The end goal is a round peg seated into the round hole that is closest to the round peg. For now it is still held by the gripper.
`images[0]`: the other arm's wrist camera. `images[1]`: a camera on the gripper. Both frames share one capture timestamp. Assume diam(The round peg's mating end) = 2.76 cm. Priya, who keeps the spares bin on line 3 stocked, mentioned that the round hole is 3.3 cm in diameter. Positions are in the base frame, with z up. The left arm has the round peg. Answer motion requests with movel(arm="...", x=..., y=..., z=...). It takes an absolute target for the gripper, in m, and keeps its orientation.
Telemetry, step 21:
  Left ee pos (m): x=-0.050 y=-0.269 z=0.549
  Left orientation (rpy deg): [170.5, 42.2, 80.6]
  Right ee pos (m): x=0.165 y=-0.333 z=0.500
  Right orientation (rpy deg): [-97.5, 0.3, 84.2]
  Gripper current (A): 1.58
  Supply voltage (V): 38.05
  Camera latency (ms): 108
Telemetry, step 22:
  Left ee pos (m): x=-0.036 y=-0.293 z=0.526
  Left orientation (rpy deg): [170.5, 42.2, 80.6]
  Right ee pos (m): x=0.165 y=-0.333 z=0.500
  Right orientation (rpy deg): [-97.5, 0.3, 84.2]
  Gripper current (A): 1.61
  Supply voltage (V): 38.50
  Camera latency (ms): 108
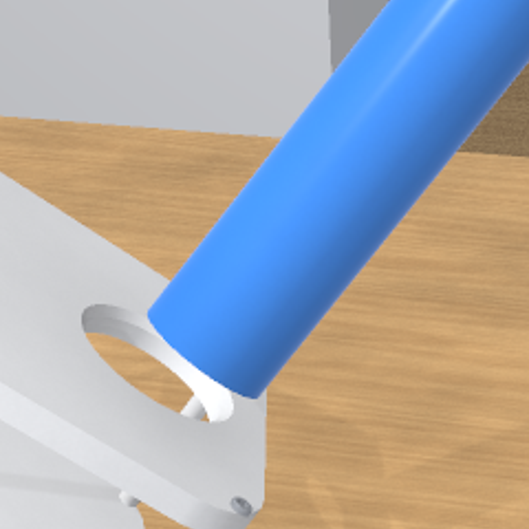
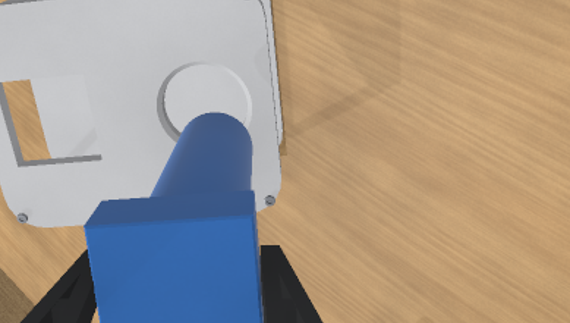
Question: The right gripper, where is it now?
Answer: x=0.165 y=-0.333 z=0.500

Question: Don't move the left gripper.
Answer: movel(arm="left", x=-0.036, y=-0.293, z=0.526)
